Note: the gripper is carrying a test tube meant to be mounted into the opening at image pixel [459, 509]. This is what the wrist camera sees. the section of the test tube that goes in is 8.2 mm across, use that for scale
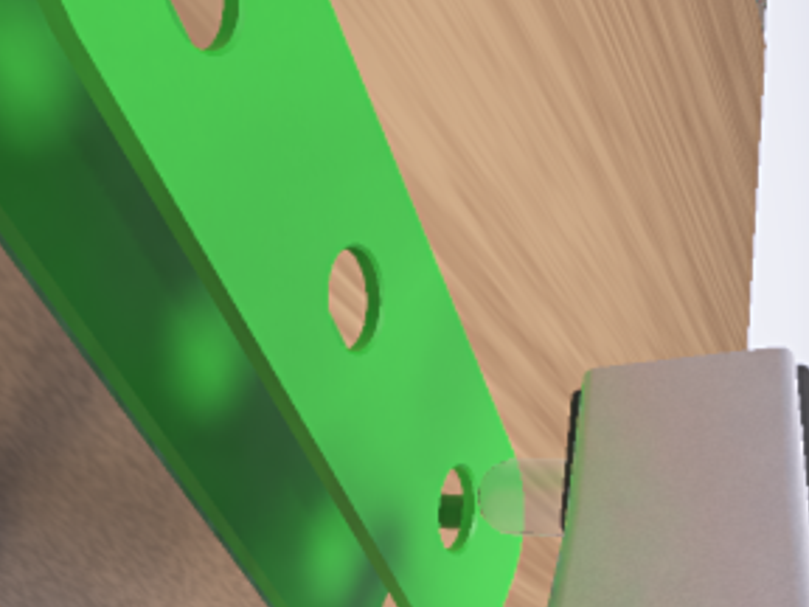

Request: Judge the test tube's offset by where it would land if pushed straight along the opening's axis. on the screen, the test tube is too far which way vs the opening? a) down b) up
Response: b
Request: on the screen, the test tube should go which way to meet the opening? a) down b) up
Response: a
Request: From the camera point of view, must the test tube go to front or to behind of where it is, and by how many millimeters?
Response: To behind, 17.4 mm
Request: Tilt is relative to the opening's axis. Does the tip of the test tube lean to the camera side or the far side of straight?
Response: It leans to the far side, by 6°.
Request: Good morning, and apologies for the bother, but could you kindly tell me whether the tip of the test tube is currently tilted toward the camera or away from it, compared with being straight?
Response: Away
